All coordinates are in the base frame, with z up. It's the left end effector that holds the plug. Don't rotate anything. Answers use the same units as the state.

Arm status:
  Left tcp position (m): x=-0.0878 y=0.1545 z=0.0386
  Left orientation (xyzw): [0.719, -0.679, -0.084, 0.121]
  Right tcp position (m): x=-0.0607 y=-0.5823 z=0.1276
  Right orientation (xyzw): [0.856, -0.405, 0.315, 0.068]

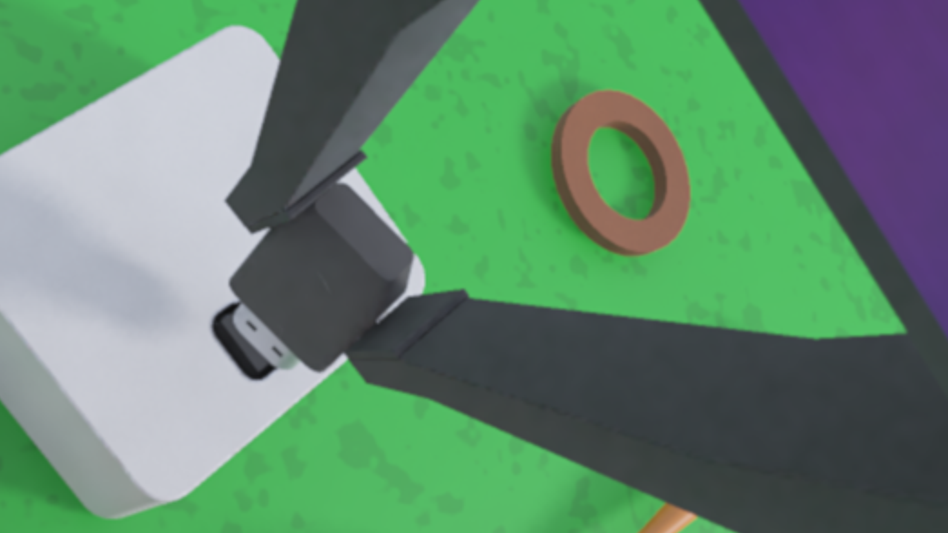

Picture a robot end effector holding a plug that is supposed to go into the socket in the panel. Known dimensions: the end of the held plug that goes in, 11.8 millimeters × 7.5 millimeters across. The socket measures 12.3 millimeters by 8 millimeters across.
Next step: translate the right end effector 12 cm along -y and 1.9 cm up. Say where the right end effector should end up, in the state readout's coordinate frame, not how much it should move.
x=-0.0607 y=-0.7023 z=0.1466
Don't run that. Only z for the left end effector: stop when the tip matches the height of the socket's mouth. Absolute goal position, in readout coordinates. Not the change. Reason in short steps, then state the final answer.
Now at x=-0.0878 y=0.1545 z=0.0386
Move by x=0.0000 y=0.0000 z=-0.0074
x: -0.0878 + 0.0000 = -0.0878
y: 0.1545 + 0.0000 = 0.1545
z: 0.0386 - 0.0074 = 0.0312
Answer: x=-0.0878 y=0.1545 z=0.0312
